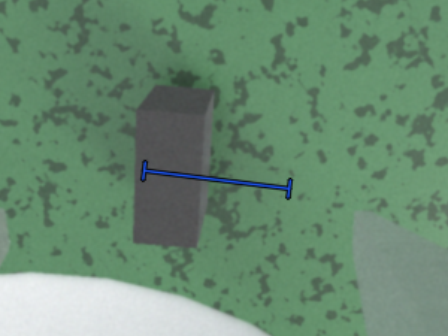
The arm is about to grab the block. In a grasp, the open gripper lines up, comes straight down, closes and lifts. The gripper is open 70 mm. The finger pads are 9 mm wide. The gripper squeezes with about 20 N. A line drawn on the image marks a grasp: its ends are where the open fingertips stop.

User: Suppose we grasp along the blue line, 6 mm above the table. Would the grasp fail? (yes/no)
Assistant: no
